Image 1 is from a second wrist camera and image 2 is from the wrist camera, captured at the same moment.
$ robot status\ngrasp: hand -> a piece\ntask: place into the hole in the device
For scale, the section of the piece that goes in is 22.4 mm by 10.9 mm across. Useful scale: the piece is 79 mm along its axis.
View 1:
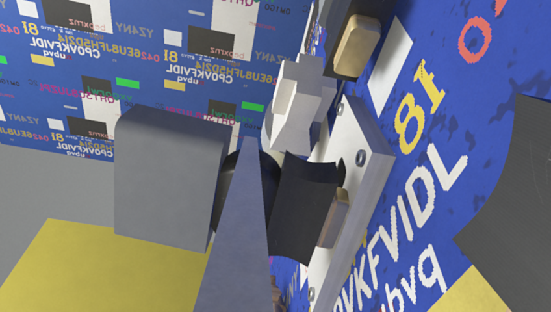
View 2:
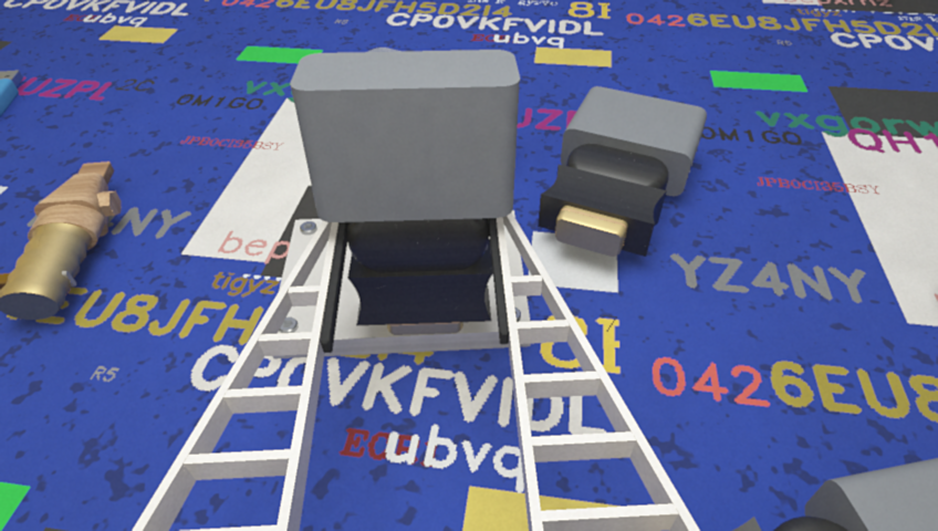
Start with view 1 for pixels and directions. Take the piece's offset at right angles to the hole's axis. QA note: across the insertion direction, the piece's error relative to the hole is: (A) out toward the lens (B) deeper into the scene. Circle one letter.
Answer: A
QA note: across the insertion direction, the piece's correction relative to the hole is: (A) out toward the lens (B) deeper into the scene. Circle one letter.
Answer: B
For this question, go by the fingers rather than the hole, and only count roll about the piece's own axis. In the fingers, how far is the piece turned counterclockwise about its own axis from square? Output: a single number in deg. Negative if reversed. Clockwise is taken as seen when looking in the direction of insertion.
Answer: -0.1
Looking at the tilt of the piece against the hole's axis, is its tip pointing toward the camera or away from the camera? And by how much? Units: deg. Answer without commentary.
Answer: toward, 3.2°
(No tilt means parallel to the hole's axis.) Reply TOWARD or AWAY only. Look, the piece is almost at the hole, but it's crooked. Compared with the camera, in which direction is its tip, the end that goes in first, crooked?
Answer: TOWARD
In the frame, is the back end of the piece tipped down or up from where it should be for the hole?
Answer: up
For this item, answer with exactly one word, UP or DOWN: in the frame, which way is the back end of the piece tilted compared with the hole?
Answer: UP
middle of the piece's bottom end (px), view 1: [339, 219]
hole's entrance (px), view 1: [335, 190]
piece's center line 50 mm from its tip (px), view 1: [205, 189]
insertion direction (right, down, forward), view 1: [0.98, 0.17, 0.10]
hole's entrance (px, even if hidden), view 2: [428, 279]
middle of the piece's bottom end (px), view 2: [425, 321]
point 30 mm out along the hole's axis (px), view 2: [421, 208]
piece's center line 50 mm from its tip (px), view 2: [415, 181]
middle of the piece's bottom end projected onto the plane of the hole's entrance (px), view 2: [425, 322]
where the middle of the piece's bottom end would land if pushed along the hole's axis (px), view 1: [341, 220]
